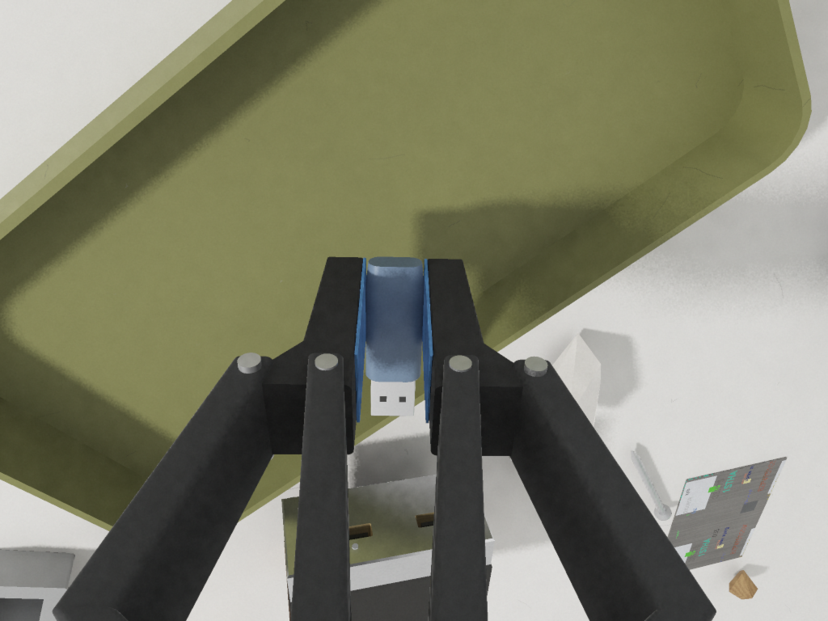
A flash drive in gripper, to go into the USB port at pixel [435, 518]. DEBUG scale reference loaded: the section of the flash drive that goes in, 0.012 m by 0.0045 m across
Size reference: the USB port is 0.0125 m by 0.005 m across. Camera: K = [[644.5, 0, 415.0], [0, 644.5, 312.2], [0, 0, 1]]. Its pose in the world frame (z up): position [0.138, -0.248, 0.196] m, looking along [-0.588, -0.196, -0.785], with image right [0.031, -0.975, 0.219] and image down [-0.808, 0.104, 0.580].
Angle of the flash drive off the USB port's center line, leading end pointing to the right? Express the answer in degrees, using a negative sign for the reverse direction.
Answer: 0
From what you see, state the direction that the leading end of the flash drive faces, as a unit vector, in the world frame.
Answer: [-0.99, 0.04, 0.16]
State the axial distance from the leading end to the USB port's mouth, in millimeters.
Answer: 52.0 mm
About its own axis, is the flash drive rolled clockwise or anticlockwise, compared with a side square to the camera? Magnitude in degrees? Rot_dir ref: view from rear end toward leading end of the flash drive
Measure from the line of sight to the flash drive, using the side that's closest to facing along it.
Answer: 0°
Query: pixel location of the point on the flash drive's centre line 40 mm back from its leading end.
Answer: (395, 281)
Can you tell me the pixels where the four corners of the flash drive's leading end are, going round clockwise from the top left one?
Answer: (371, 406), (413, 407), (414, 416), (370, 416)
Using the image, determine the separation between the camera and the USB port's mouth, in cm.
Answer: 22.5 cm
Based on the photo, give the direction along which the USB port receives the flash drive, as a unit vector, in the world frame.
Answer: [-1.00, 0.00, 0.00]
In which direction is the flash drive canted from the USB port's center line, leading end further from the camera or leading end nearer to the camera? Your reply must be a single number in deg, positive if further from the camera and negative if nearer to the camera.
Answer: -10
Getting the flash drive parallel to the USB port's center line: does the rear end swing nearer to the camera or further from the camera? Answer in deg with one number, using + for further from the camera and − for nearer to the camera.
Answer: -10
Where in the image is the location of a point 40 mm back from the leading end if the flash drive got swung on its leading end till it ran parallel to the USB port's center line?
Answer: (394, 294)
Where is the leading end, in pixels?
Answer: (392, 411)
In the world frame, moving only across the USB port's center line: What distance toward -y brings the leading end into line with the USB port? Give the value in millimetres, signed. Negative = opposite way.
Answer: 14.9
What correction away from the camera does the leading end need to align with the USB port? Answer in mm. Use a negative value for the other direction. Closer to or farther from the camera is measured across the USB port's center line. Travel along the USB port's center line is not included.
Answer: 3.6
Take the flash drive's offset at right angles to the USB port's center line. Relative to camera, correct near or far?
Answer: Far
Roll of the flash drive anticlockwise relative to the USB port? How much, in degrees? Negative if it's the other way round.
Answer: -12
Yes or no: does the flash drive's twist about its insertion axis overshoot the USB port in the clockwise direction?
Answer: Yes
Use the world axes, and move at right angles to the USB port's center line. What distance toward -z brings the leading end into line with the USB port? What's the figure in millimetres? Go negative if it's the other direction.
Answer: -0.3
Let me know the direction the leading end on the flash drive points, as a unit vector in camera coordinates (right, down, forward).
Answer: [-0.03, 0.89, 0.45]
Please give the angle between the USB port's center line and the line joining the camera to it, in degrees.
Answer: 36°
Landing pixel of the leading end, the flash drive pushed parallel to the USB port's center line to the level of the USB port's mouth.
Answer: (390, 525)
